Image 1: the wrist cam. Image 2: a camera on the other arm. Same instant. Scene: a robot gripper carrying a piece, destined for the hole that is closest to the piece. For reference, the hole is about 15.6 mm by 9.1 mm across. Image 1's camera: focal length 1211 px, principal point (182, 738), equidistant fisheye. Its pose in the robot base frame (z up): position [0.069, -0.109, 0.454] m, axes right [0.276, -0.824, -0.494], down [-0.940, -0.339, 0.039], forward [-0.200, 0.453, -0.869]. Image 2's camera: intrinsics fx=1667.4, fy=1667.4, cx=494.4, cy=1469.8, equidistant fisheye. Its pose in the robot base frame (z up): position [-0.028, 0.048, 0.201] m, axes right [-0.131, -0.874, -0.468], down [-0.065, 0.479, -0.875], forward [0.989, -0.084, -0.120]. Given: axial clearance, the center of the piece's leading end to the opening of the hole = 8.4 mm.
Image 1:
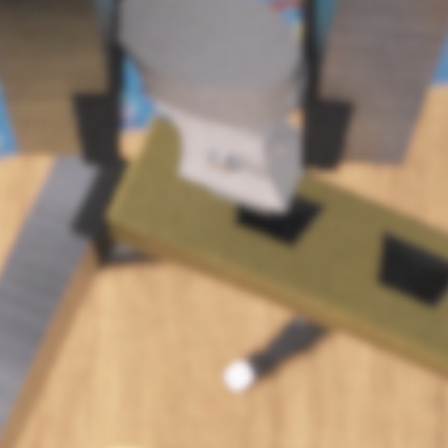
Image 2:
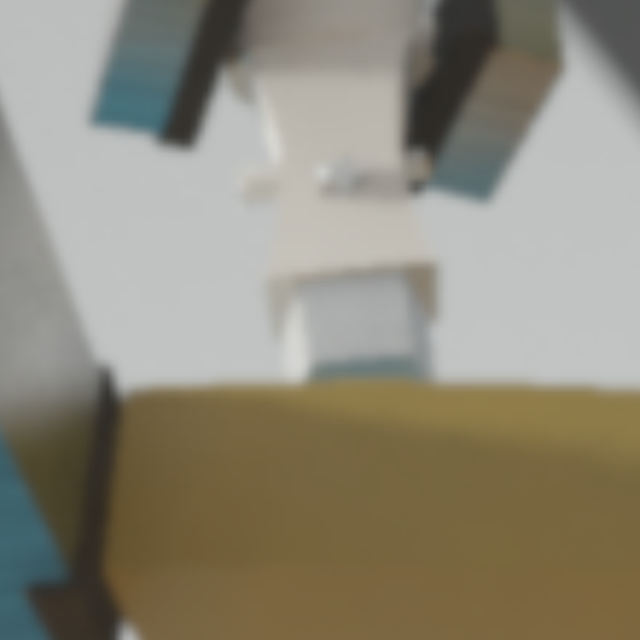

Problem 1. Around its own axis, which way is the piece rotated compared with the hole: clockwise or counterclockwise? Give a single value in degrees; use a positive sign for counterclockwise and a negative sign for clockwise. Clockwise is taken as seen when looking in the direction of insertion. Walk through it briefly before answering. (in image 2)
Across its tip, its midline runs from (291, 388) to (432, 373)
Matched to the hole, that would run from (291, 388) to (432, 373)
So it's rolled about 0°
Answer: 0

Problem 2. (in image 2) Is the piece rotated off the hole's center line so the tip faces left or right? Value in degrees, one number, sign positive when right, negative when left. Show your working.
Tip at (362, 380)
50 mm back along its center line: (328, 53)
If it were straight, that would be at (387, 49)
The difference has a component of 58.7 px left
At about 8.92 px/mm, that's 58.7 / 8.92 = 6.6 mm
Its tail end leans asin(6.6 / 50) = 8° that way, so its tip points right
Answer: 8

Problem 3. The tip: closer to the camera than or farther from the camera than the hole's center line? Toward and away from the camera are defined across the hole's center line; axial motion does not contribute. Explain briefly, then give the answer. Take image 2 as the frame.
Image 2: tip at (362, 380), hole at (409, 438)
Image 1: tip at (251, 180), hole at (273, 212)
Let g be the gap along the axis, d the offset away from image 2's camera, and s the offset to the right in image 2
s ≈ -5.0 mm
In image 2 it looks 6.1 mm out along the axis: 0.85 g - 0.53 d - 0.01 s = 6.1
In image 1 it looks 4.4 mm out along the axis: 0.24 g + 0.97 d - 0.1 s = 4.4
Solving: g = 8.3 mm, d = 2.0 mm
Answer: Farther

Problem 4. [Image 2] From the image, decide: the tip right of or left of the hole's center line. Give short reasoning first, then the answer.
Tip at (362, 380), hole at (409, 438)
Gap along the axis ≈ 8.4 mm
Pushed straight in, it lands at (357, 446)
Its miss has a component of 51.0 px left
Scale that way ≈ 10.21 px/mm
Offset = 51.0 / 10.21 = 5.0 mm
Answer: Left

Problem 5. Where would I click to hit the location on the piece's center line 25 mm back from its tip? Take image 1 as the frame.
(236, 129)

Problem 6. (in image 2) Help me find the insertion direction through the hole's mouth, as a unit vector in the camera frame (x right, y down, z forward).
[-0.02, 1.00, 0.06]

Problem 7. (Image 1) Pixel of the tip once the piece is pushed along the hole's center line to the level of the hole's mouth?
(249, 192)
